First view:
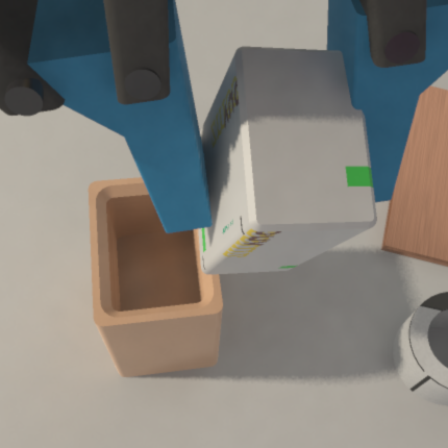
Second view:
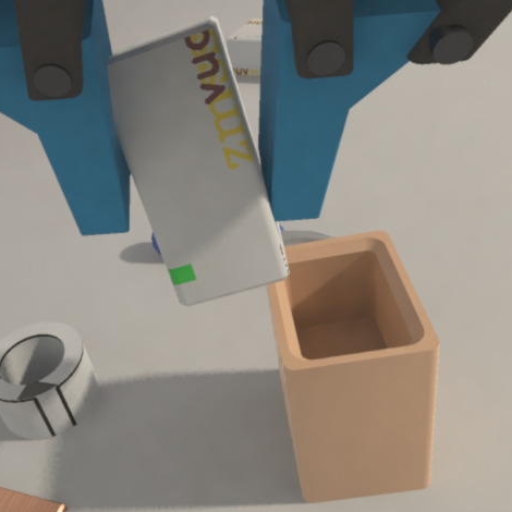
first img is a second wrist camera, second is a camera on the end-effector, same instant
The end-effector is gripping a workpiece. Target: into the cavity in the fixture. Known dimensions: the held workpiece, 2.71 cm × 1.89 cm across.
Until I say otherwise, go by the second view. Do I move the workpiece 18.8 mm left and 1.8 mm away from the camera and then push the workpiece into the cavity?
No. That move goes the wrong way. Swing the workpiece's top 9° right and 15° towards the camera, pivoting on its tip. Move the workpiece 18.8 mm right and 1.8 mm away from the camera. Then guide it straight in.
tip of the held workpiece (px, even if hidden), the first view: x=241, y=207
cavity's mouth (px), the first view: x=153, y=244
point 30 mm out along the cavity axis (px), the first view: x=141, y=168
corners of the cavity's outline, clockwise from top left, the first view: x=104, y=193, x=191, y=186, x=205, y=298, x=110, y=309
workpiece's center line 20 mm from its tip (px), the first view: x=267, y=179
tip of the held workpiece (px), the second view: x=234, y=263
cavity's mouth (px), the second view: x=340, y=293
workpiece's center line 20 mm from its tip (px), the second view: x=200, y=161
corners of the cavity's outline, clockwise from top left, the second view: x=279, y=257, x=373, y=241, x=414, y=336, x=301, y=353
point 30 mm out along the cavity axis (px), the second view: x=332, y=157
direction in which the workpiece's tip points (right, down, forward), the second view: [0.32, 0.88, 0.35]
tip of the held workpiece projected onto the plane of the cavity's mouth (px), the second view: x=243, y=310
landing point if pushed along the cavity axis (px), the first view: x=238, y=234

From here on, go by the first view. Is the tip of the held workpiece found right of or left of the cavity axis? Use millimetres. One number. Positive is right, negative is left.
18.7

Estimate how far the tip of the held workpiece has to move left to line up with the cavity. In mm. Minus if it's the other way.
18.7
